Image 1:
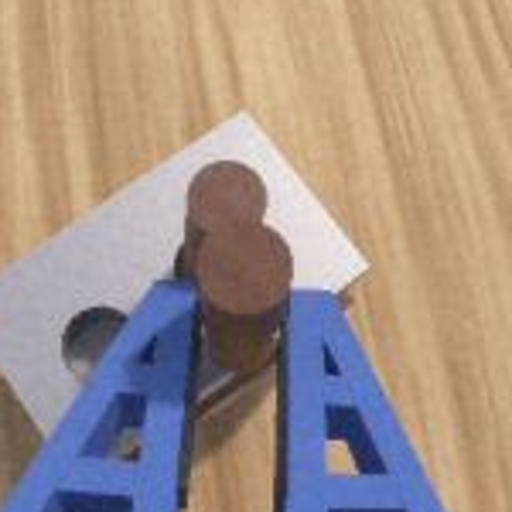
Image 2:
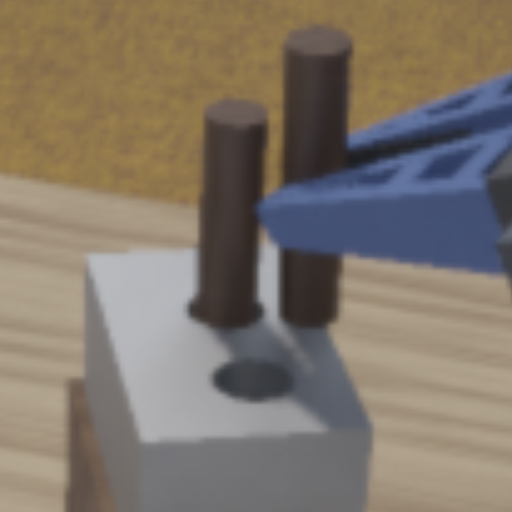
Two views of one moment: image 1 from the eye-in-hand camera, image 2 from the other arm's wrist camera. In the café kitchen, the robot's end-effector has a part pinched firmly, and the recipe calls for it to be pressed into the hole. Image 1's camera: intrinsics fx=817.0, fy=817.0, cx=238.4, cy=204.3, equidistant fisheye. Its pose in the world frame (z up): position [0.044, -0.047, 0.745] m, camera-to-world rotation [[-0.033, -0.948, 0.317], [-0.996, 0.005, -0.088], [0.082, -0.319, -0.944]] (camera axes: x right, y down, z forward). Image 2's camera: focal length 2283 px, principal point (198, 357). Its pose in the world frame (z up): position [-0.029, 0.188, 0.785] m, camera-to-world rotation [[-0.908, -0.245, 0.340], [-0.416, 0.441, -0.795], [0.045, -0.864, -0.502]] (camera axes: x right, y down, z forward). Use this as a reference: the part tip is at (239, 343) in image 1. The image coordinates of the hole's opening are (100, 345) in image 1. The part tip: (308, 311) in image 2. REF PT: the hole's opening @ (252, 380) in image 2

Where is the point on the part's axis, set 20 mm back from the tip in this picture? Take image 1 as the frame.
(241, 312)

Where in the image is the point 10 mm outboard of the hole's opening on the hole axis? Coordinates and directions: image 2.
(257, 309)

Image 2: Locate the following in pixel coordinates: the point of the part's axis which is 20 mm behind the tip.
(313, 176)

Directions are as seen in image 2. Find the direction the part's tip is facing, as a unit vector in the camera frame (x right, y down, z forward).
[0.00, 0.83, 0.55]

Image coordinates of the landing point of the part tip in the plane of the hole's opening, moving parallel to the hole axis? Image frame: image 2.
(308, 318)

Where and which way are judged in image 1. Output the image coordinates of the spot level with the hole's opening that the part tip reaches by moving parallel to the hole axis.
(238, 345)

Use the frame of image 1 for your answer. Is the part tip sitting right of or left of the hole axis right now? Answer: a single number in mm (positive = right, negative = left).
17.9

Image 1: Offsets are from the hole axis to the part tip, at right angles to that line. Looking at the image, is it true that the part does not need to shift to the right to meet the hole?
Yes

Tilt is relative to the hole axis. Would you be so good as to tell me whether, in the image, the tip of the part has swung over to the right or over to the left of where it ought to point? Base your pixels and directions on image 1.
It has swung 4.1° over to the right.

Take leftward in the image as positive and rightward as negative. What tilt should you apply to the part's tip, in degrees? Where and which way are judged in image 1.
4.1°

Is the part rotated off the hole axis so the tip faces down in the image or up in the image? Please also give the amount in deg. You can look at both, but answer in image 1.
0.6° down

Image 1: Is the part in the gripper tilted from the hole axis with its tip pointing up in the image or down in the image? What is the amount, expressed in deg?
0.6° down

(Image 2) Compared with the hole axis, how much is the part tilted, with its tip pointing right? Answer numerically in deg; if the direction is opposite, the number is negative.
2.1

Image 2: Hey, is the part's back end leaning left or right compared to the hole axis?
left

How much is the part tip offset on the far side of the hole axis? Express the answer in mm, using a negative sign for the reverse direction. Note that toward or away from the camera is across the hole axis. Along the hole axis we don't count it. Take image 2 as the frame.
16.7

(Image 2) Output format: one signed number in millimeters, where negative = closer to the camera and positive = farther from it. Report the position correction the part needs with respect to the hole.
-16.7
